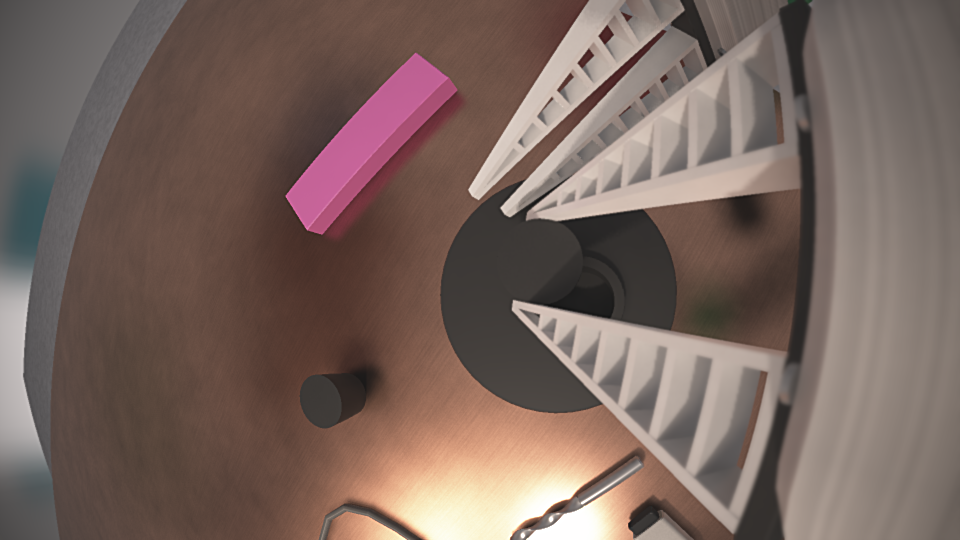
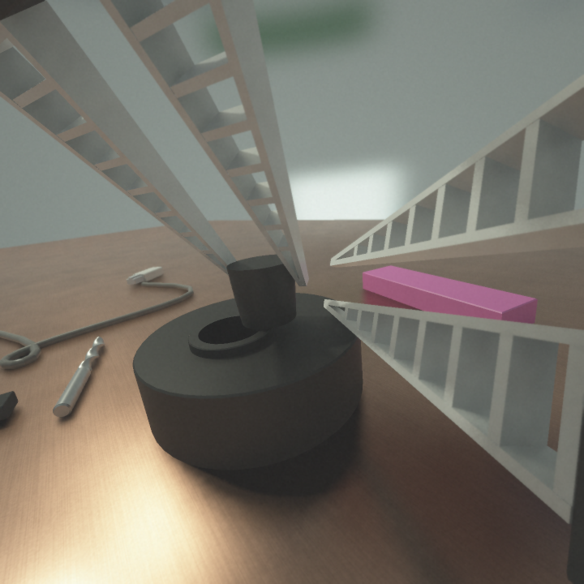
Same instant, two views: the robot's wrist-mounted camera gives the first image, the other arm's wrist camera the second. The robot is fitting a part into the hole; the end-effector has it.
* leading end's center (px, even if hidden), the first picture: (549, 268)
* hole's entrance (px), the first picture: (579, 301)
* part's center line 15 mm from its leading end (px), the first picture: (544, 264)
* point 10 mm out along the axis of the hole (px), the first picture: (577, 300)
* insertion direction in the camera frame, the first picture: [0.29, 0.12, 0.95]
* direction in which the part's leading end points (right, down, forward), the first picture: [0.29, 0.10, 0.95]
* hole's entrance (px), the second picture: (231, 328)
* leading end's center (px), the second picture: (269, 317)
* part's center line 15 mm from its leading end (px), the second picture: (264, 286)
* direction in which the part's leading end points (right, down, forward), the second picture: [0.12, 0.95, 0.27]
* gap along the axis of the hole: 0.0004 m
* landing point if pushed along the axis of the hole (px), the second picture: (269, 318)
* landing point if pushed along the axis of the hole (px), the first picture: (549, 268)

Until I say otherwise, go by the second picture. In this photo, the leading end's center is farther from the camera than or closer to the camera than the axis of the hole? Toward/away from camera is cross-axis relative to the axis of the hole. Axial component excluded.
farther

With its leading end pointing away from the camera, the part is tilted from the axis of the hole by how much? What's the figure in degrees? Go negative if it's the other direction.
-1

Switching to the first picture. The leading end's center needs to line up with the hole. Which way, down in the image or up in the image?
down

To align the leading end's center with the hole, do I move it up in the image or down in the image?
down
